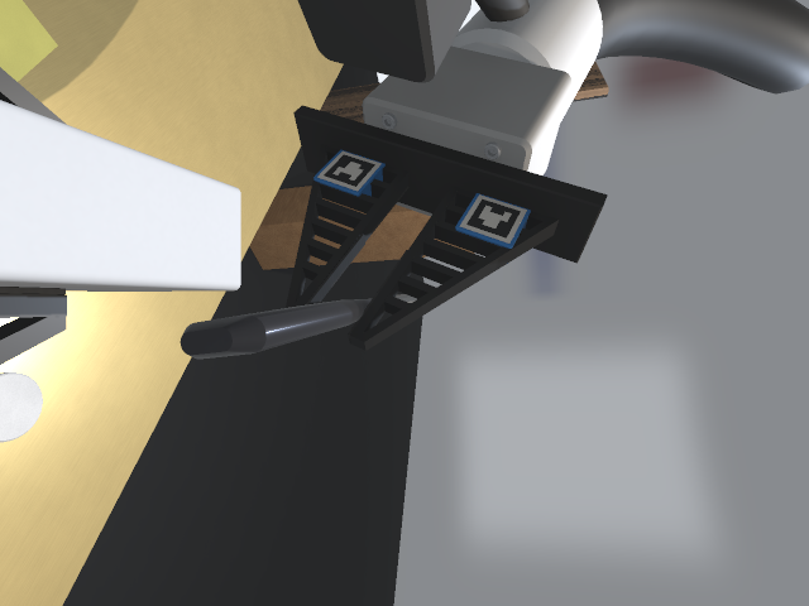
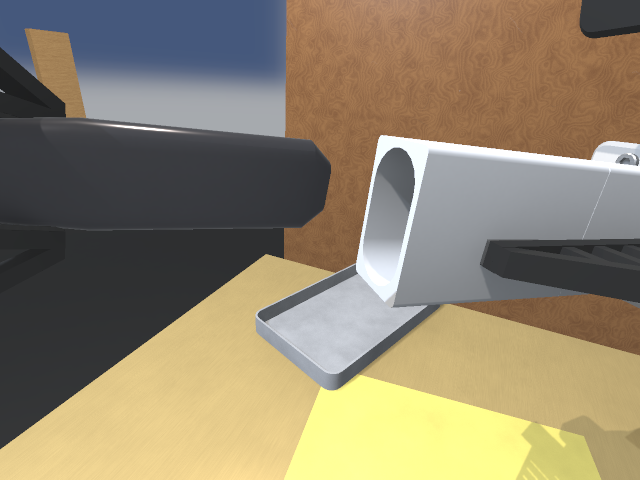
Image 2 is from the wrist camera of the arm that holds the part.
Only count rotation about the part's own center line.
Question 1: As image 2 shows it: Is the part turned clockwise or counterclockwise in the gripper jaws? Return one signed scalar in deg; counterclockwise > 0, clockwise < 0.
-28.6
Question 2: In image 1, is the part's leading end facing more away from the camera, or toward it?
toward
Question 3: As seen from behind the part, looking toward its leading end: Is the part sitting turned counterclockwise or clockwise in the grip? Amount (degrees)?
28.6° clockwise
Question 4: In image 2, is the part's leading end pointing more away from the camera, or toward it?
away
